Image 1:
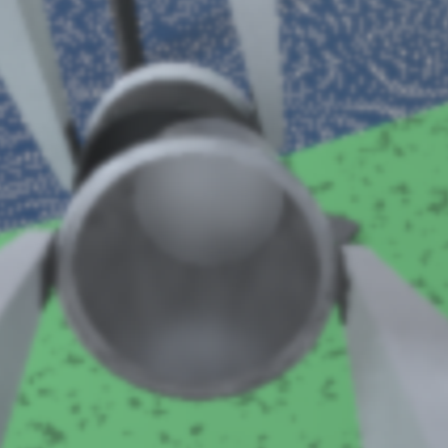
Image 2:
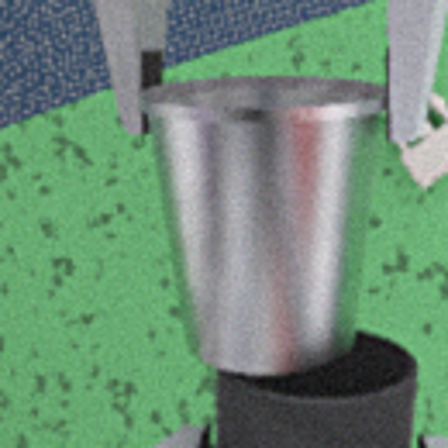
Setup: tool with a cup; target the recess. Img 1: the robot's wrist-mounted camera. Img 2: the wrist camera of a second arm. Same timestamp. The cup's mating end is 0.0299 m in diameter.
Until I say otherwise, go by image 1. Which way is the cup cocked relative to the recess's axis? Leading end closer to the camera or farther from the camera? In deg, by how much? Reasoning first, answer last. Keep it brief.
If it were straight, the cup would be seen about 21° from end-on
It's seen about 16° from end-on
Its rear end leans 21 - 16 = 5° closer to the camera, so its leading end points farther from the camera
=> farther, 5°
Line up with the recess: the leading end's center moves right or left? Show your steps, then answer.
Leading end at (208,195), recess at (163,190)
Gap along the axis ≈ 3.4 mm
Pushed straight in, it lands at (209,189)
Its miss has a component of 44.2 px right
Scale that way ≈ 5.23 px/mm
Offset = 44.2 / 5.23 = 8.5 mm
=> left
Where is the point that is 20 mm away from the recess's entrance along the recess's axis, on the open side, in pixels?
(152,230)
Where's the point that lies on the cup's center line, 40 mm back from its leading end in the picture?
(196,268)
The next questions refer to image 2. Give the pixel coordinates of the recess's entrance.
(317,358)
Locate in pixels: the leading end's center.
(269,334)
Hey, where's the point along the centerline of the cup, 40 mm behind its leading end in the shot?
(265,109)
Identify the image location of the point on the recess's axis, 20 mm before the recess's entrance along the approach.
(321,248)
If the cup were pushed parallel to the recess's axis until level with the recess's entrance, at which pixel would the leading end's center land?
(269,352)
